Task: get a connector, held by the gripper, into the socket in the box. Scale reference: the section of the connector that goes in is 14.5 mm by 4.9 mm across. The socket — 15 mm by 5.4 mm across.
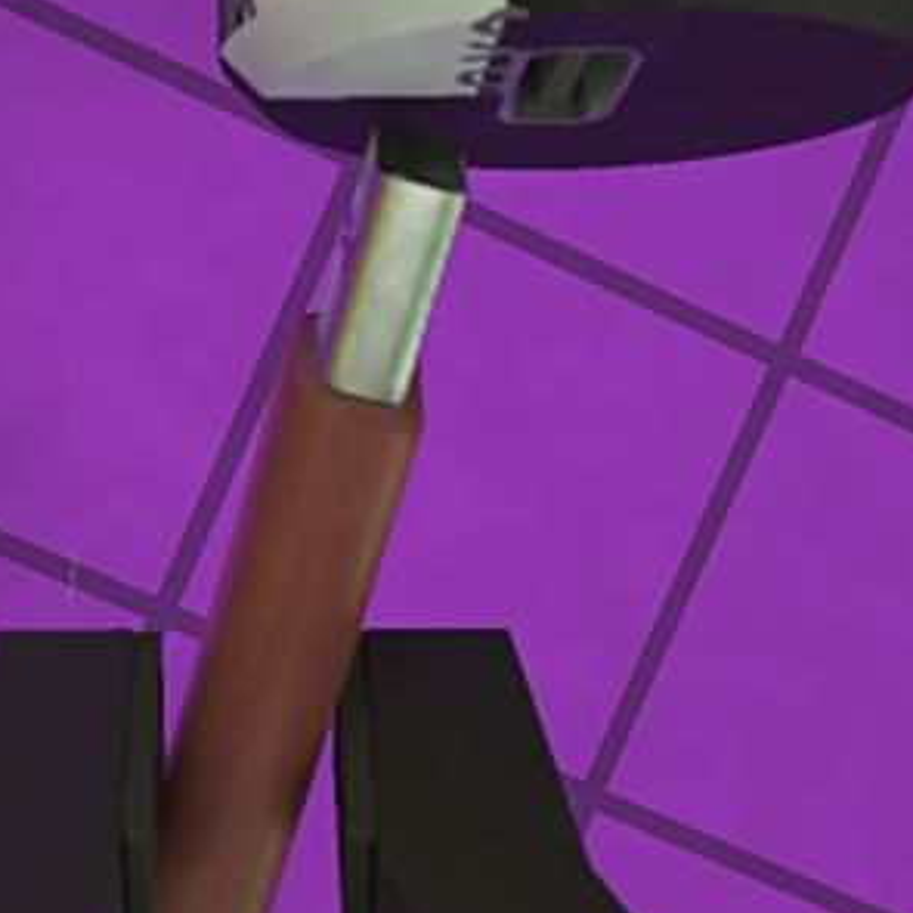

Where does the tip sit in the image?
(421, 153)
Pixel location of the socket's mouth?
(566, 87)
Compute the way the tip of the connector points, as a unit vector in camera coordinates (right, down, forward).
[0.24, -0.88, -0.41]
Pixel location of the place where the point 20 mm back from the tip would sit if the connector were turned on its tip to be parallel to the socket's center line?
(422, 530)
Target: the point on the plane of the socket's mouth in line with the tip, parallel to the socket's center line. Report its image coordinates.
(421, 91)
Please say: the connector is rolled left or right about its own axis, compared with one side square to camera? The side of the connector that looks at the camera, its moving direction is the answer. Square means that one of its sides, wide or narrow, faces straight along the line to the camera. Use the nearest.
right
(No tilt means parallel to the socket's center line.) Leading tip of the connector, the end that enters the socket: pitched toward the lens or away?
Toward the lens
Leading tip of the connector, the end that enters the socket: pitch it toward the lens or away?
Away
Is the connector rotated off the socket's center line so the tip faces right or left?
right
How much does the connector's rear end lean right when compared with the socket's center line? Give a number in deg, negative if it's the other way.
-18
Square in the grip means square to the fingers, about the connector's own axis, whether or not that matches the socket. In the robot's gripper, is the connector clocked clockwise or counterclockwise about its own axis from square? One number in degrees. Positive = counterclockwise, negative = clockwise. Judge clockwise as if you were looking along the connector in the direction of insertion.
2
